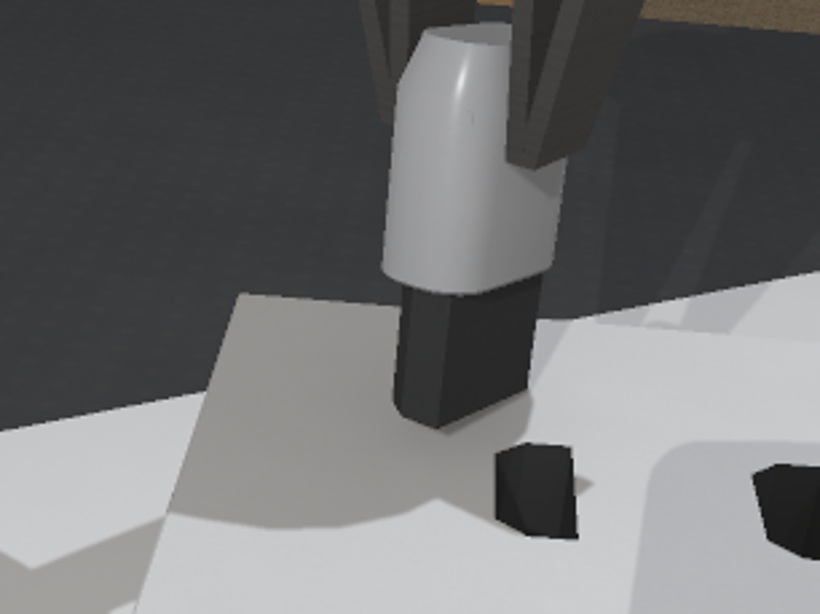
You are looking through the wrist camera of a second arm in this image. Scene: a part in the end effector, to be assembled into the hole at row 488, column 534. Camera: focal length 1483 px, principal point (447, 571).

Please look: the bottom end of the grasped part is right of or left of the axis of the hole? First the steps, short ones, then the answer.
Tip at (454, 399), hole at (534, 488)
Gap along the axis ≈ 2.6 mm
Pushed straight in, it lands at (452, 416)
Its miss has a component of 89.5 px left
Scale that way ≈ 7.83 px/mm
Offset = 89.5 / 7.83 = 11.4 mm
So: left
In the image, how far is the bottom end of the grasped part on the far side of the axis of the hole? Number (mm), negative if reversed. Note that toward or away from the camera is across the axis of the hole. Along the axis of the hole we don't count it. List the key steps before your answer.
Tip at (454, 399), hole at (534, 488)
Gap along the axis ≈ 2.6 mm
Pushed straight in, it lands at (452, 416)
Its miss has a component of 62.2 px away from the camera
Scale that way ≈ 4.05 px/mm
Offset = 62.2 / 4.05 = 15.4 mm
So: 15.4
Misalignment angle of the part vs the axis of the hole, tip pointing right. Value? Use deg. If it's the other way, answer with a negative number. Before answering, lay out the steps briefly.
Tip at (454, 399)
30 mm back along its center line: (480, 169)
If it were straight, that would be at (474, 178)
The difference has a component of 4.4 px right
At about 8.3 px/mm, that's 4.4 / 8.3 = 0.5 mm
Its back end leans asin(0.5 / 30) = 1° that way, so its tip points left
So: -1
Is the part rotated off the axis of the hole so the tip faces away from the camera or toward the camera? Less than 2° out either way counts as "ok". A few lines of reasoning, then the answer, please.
Tip at (454, 399)
30 mm back along its center line: (480, 169)
If it were straight, that would be at (474, 178)
The difference has a component of 12.7 px away from the camera
At about 3.07 px/mm, that's 12.7 / 3.07 = 4.1 mm
Its back end leans asin(4.1 / 30) = 8° that way, so its tip points toward the camera
So: toward
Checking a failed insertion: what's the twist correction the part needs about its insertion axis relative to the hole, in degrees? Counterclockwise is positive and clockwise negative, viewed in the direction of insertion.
34°
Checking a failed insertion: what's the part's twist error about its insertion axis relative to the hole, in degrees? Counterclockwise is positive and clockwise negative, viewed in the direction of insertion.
-34°
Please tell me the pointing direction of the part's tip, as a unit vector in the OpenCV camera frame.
[-0.10, 0.88, 0.47]
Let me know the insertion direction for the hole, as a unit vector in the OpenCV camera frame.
[-0.08, 0.81, 0.59]
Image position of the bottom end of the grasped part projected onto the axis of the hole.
(537, 470)
